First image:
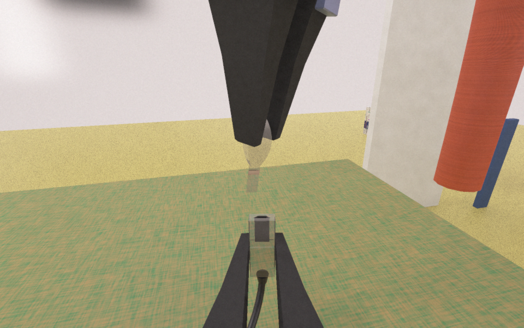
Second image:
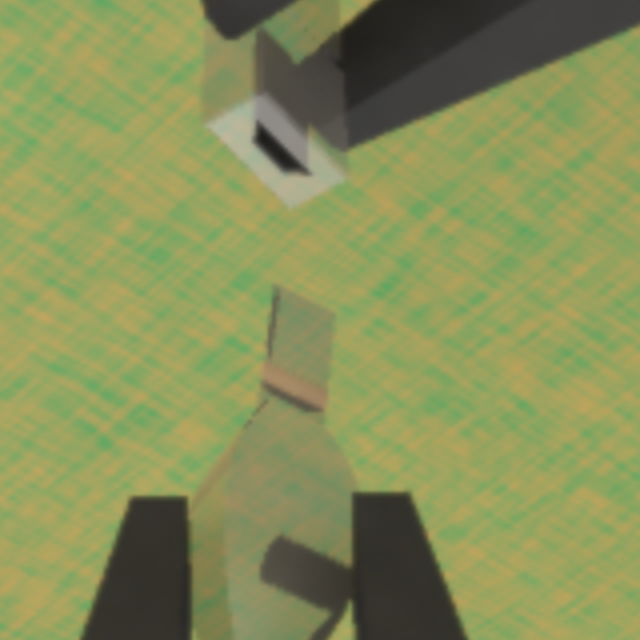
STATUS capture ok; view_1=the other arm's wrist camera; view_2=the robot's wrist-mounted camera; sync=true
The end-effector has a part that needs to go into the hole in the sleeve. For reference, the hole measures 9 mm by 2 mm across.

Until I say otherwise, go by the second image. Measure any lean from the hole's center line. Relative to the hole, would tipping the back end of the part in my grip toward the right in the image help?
Yes
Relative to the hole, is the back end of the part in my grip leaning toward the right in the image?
No
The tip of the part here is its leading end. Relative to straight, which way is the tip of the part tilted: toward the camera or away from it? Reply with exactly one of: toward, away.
away
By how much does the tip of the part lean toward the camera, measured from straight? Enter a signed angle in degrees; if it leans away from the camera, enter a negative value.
-4.9°
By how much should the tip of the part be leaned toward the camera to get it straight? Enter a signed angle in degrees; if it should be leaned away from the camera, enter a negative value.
4.9°
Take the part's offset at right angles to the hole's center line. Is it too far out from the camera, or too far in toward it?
Too far out from the camera, 5.9 mm.
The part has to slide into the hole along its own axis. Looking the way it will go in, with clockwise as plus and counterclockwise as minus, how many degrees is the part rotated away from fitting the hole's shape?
-24.5°
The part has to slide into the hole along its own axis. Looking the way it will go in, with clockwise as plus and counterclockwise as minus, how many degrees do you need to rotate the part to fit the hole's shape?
+24.5°
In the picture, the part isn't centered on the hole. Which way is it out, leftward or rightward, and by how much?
Rightward, 2.4 mm
